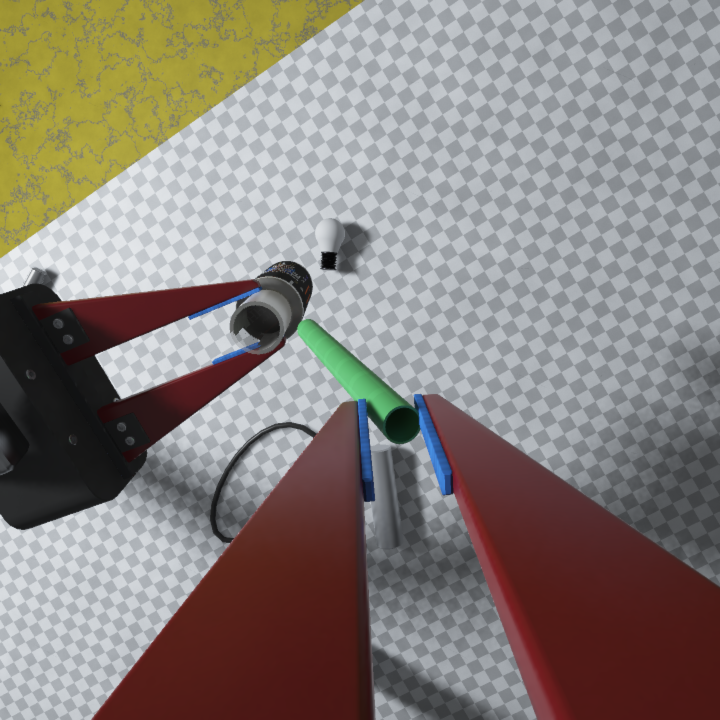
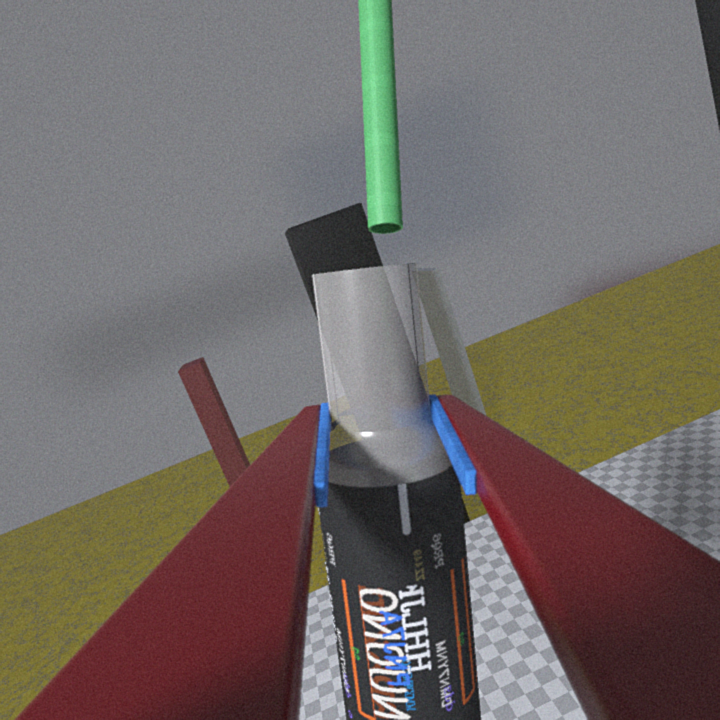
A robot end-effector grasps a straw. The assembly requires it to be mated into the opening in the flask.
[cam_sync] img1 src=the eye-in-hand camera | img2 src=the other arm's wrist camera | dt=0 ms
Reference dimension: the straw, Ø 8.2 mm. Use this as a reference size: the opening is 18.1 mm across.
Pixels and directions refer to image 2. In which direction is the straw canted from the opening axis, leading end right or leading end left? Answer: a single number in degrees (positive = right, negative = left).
-3

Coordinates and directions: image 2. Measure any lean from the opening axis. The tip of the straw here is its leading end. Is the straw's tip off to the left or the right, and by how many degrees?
The left, 3°

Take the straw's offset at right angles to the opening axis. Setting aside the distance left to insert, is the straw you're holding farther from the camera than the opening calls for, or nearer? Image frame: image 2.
Farther

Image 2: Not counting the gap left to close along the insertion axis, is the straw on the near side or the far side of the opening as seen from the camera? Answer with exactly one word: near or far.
far

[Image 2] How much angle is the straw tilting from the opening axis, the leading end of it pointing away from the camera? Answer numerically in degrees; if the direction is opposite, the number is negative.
-14

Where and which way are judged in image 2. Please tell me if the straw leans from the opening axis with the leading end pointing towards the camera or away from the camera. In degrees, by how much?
Towards, 14°
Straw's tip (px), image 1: (308, 329)
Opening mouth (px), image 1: (256, 328)
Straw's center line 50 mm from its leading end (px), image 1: (339, 361)
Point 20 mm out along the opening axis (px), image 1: (248, 340)
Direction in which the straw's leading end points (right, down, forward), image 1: [-0.27, -0.24, 0.93]
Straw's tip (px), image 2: (385, 228)
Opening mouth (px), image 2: (364, 269)
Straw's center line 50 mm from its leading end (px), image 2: (376, 28)
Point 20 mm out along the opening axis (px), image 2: (353, 166)
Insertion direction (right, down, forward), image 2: [0.11, 0.98, 0.15]
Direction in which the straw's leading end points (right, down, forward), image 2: [0.04, 1.00, -0.08]
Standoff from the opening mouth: 9 mm
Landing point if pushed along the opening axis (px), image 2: (389, 267)
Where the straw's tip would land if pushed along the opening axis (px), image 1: (309, 324)

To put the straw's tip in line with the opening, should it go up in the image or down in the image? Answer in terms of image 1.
Down

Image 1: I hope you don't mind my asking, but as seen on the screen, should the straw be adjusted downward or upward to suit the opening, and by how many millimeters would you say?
Downward, 1 mm
